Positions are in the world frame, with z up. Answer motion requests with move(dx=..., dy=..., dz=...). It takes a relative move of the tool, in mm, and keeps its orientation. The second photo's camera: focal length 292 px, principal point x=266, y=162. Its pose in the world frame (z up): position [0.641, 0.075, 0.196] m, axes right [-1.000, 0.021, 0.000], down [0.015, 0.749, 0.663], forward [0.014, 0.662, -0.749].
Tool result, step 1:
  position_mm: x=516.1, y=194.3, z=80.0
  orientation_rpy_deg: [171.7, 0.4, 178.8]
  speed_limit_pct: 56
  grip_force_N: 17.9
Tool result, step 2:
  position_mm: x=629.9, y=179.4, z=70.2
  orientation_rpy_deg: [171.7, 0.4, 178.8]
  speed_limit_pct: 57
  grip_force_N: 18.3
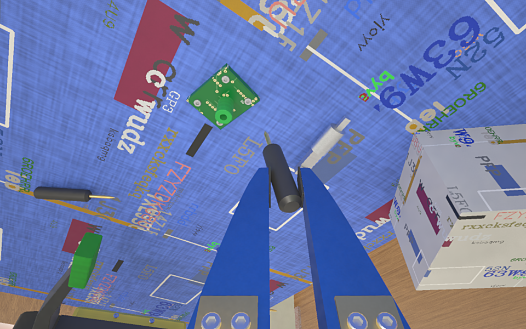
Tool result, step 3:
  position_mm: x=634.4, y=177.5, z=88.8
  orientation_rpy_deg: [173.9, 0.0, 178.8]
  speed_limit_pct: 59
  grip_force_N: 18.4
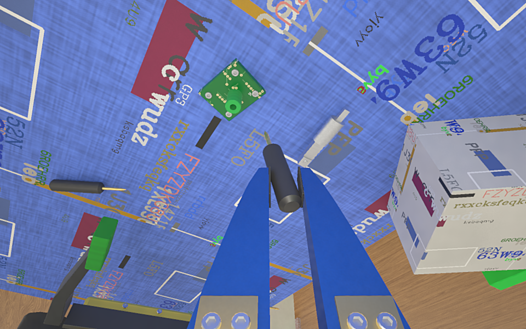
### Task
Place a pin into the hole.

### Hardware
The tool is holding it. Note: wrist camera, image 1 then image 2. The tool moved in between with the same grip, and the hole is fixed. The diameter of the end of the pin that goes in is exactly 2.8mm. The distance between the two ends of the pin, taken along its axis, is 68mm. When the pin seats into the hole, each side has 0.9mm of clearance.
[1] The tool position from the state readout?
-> x=634.4, y=177.5, z=88.8
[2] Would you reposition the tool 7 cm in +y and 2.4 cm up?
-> move(dx=0.0, dy=70.0, dz=24.0)
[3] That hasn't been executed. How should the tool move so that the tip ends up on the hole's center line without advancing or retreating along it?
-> move(dx=21.7, dy=-4.0, dz=0.0)
